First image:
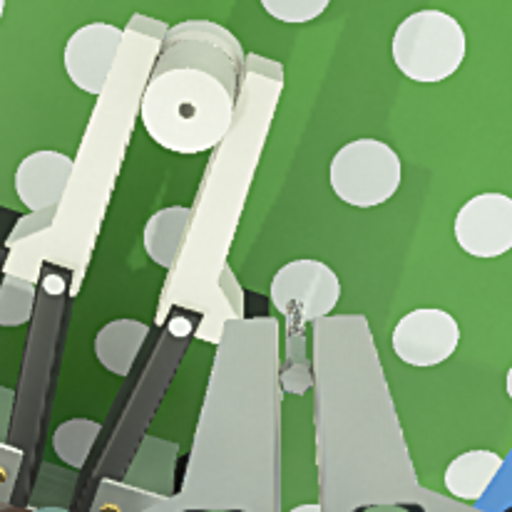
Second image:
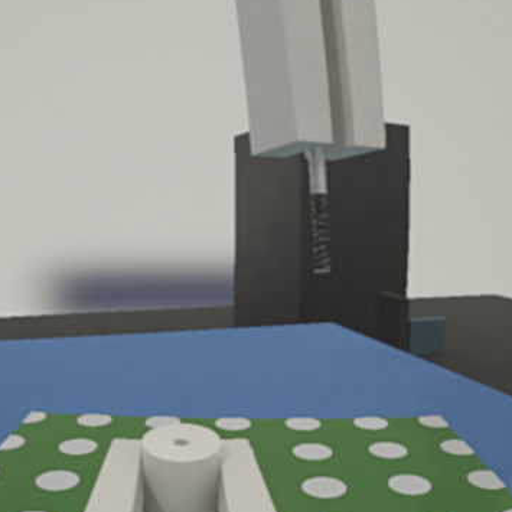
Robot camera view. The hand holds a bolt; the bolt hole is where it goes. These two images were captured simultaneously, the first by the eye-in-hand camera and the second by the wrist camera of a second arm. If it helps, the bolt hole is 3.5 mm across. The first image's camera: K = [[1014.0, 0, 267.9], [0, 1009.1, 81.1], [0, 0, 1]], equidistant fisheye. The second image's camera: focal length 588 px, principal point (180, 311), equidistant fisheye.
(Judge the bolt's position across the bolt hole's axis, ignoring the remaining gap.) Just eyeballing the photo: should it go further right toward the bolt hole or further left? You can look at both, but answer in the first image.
It should go further left.

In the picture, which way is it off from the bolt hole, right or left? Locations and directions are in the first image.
right

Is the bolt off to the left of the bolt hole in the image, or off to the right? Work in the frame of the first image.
It's off to the right.

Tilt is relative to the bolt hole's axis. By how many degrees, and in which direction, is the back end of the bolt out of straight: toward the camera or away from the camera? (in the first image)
10.6°, toward the camera

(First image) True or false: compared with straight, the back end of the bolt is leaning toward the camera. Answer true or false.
true

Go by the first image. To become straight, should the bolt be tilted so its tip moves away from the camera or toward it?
It should be tilted so its tip moves toward the camera.

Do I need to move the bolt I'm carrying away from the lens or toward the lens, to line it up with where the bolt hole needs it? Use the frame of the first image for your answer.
I need to move it toward the lens.

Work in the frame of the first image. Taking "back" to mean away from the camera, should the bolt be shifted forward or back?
forward

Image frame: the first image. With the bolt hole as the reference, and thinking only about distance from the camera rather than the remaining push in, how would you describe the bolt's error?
Further from the camera than the target
